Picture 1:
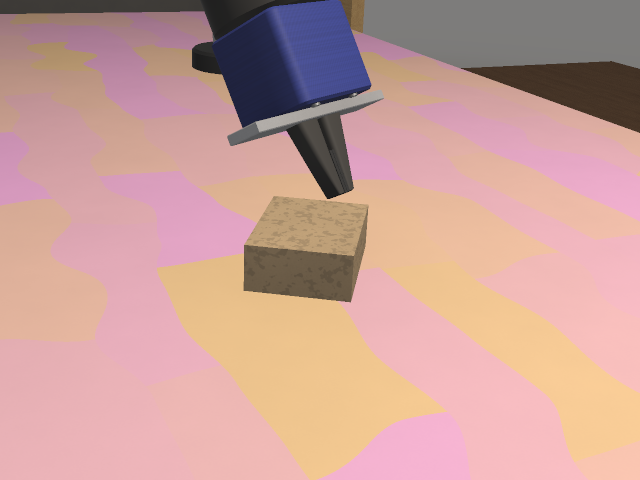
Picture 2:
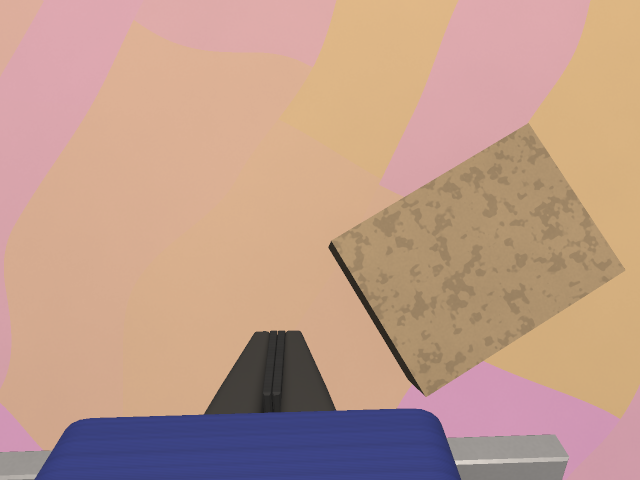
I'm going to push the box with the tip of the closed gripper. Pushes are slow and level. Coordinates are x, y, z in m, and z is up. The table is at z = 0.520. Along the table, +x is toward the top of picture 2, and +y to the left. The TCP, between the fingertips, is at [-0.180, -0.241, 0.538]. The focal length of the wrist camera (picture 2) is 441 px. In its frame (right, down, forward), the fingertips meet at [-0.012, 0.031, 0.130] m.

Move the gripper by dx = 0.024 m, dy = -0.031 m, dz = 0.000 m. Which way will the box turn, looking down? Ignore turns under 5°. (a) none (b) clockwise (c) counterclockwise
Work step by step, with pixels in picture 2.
The push goes from [278, 345] to [383, 264].
In picture 2, it goes mostly right.
The center of mass is at [464, 257]. Projected to the push's height, it's at [471, 256].
The push's line passes above the center of mass.
Pushing right, above the center of mass, turns it clockwise.
Answer: b
